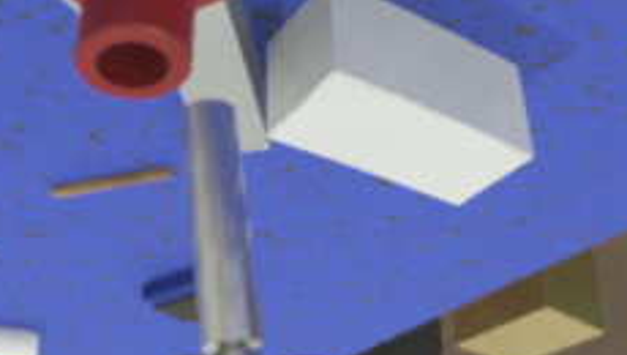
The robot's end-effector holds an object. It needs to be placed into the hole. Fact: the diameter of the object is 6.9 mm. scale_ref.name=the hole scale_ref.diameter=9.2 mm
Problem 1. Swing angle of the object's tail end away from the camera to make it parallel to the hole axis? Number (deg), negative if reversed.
-10
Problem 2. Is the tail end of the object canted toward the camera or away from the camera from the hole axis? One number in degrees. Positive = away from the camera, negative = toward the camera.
10
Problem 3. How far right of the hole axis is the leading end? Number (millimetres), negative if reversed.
9.4
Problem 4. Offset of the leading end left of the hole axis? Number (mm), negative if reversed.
-9.4
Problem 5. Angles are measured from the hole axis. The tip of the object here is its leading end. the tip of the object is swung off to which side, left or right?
left
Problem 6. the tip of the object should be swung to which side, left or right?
right
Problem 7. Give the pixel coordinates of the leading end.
(207,108)
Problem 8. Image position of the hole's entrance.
(132,65)
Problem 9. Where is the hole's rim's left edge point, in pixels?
(95,64)
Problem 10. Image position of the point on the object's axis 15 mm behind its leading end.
(219,222)
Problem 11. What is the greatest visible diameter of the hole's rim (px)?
75 px
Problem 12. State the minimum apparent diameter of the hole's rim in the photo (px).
47 px
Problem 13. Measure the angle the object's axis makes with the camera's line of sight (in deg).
63 degrees
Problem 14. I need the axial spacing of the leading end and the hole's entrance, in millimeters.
4.7 mm
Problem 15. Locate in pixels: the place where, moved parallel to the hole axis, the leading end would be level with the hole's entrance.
(208,79)
